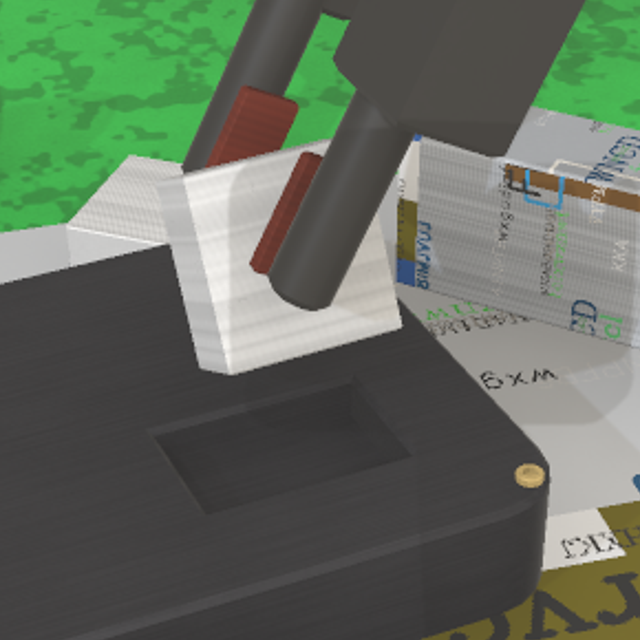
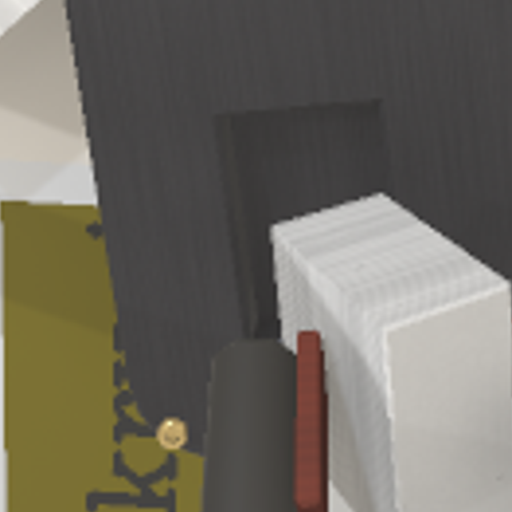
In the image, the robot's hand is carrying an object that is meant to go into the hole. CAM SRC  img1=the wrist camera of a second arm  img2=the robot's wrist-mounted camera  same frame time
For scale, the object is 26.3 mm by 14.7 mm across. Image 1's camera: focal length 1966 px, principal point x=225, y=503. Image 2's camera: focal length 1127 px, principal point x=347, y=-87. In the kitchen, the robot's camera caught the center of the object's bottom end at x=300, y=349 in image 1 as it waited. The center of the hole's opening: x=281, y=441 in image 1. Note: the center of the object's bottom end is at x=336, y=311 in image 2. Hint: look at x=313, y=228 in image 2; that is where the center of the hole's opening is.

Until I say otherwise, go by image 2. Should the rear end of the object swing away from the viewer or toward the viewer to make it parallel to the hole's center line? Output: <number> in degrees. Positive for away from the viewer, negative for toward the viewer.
8
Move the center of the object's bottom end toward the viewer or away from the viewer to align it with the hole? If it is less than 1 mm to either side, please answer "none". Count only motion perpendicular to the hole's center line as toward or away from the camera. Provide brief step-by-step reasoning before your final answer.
Image 2: leading end at x=336, y=311, hole at x=313, y=228
Image 1: leading end at x=300, y=349, hole at x=281, y=441
Let g be the gap along the axis, d the offset away from image 2's camera, and s the offset to the right in image 2
s ≈ 4.0 mm
In image 2 it looks 9.1 mm out along the axis: 0.46 g + 0.89 d - 0.02 s = 9.1
In image 1 it looks 13.2 mm out along the axis: 0.8 g + 0.12 d + 0.58 s = 13.2
Solving: g = 13.1 mm, d = 3.6 mm
Final answer: toward
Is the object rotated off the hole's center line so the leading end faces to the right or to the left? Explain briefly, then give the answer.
Leading end at x=336, y=311
20 mm back along its center line: x=419, y=391
If it were straight, that would be at x=327, y=416
The difference has a component of 89.7 px to the right
At about 9.55 px/mm, that's 89.7 / 9.55 = 9.4 mm
Its rear end leans asin(9.4 / 20) = 28° that way, so its leading end points to the left
Final answer: left
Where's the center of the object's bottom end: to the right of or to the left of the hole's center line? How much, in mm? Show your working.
Leading end at x=336, y=311, hole at x=313, y=228
Gap along the axis ≈ 13.0 mm
Pushed straight in, it lands at x=340, y=257
Its miss has a component of 30.1 px to the right
Scale that way ≈ 7.56 px/mm
Offset = 30.1 / 7.56 = 4.0 mm
Final answer: right, 4.0 mm
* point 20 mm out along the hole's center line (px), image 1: x=280, y=326
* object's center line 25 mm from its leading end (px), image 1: x=260, y=177
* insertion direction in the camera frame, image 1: [0.03, 0.78, 0.62]
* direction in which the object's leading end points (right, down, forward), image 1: [0.23, 0.95, 0.19]
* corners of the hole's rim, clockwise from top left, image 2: x=219, y=120, x=378, y=105, x=403, y=333, x=251, y=345
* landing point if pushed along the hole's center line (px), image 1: x=300, y=422
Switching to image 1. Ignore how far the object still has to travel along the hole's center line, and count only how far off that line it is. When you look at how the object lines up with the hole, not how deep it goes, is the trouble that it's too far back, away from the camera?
Yes
